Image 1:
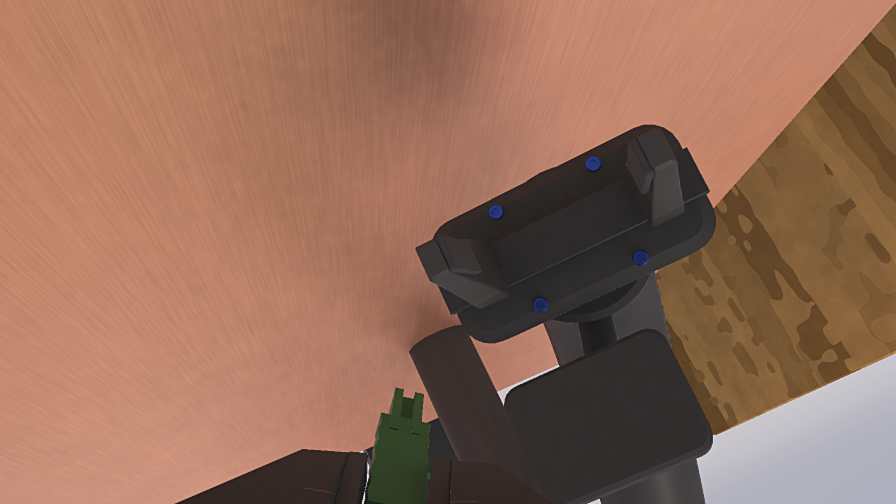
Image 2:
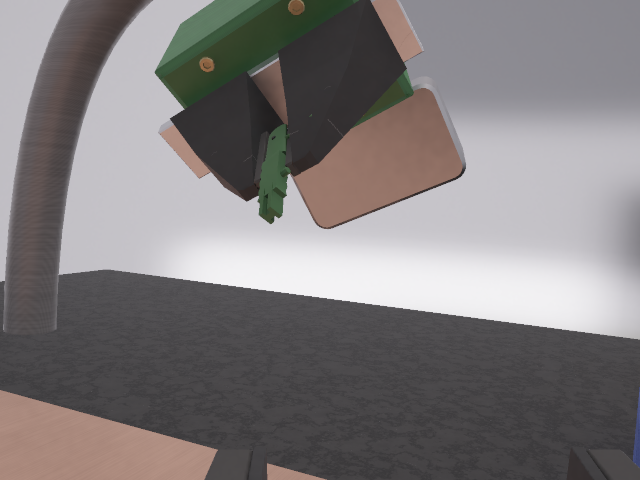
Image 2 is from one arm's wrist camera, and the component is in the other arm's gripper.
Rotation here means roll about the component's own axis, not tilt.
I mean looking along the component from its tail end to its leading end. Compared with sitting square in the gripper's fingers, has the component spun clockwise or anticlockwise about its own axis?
Clockwise
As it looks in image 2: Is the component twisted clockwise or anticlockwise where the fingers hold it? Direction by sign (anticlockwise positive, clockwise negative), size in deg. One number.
11.2
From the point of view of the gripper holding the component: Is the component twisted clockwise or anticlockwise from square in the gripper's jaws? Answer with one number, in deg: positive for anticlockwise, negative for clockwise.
-11.2
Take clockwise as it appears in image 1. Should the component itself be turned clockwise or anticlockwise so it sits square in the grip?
Anticlockwise
